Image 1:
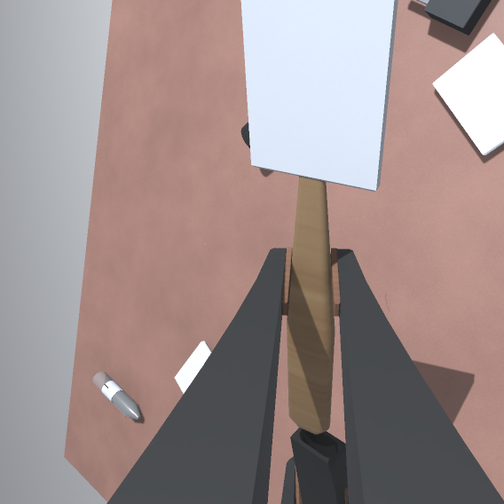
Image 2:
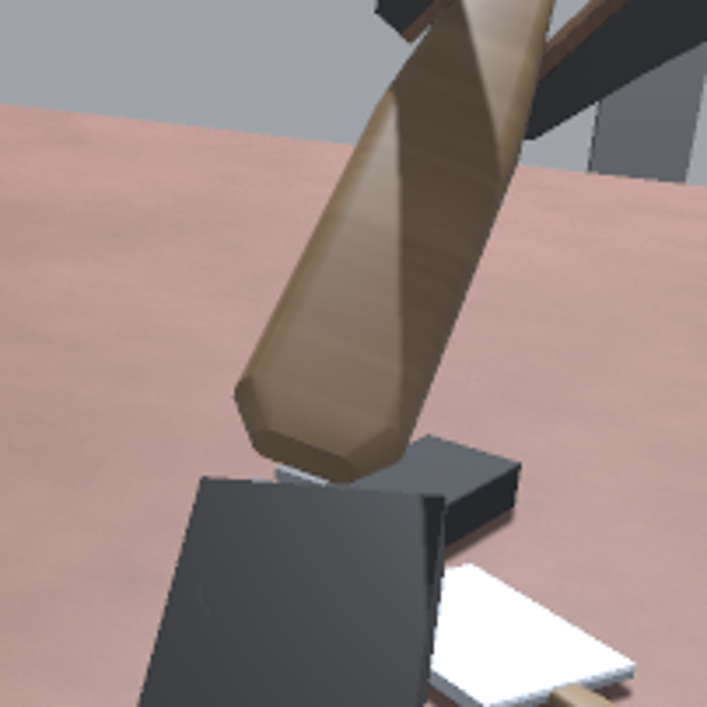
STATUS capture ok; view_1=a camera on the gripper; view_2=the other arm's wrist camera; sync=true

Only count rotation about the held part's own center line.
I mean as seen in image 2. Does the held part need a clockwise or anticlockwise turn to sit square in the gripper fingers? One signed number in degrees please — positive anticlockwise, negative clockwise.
-25
